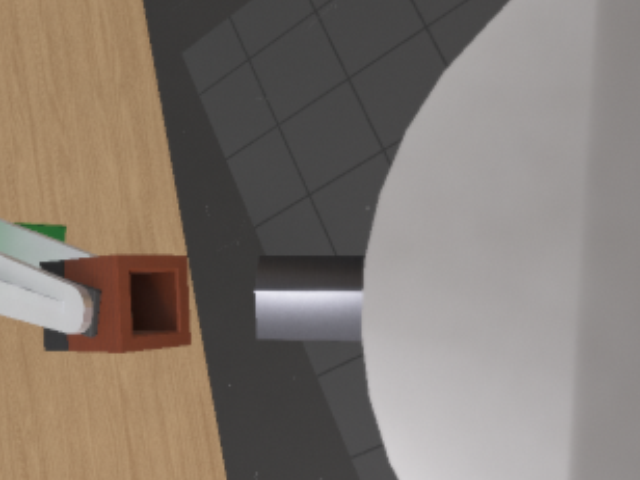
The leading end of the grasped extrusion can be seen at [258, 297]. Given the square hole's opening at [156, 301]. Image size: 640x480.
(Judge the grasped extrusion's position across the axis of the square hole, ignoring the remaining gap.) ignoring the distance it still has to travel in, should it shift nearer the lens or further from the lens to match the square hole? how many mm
nearer the lens, 9.1 mm

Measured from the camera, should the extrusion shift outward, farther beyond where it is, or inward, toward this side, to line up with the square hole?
Inward

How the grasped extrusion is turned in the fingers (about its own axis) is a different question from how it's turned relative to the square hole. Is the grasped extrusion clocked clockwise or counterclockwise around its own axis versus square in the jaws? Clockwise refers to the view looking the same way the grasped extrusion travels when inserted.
Counterclockwise

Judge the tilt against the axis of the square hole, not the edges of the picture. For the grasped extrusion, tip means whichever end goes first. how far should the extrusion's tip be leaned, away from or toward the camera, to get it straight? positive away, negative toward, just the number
+35°

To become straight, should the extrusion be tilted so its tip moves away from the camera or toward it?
It should be tilted so its tip moves away from the camera.

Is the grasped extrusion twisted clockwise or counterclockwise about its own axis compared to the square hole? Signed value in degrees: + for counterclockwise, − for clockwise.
32

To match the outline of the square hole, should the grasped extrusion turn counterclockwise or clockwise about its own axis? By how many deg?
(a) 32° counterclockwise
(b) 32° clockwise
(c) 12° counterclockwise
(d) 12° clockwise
b

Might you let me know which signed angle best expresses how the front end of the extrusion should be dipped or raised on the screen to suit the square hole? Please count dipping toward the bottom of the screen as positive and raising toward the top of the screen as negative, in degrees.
+3°

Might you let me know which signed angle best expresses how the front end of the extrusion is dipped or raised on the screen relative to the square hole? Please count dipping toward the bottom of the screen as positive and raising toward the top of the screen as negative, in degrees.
-3°

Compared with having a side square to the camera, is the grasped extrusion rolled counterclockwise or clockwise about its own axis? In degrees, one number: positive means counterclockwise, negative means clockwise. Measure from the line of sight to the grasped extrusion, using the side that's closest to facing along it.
33

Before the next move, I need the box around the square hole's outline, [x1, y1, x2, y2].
[131, 270, 179, 335]

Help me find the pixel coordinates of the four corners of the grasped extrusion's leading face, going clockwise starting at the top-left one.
[259, 253], [261, 305], [257, 341], [254, 287]

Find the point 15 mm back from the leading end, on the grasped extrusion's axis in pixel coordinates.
[322, 298]

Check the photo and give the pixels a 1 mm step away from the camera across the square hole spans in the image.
3.0

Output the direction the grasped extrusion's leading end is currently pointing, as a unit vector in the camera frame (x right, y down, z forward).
[-0.99, -0.02, 0.11]

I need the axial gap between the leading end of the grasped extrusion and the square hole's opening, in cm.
2.55

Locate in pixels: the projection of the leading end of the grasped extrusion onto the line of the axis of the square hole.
[233, 299]

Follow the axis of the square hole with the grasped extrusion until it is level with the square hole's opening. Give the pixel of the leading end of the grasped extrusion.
[181, 300]
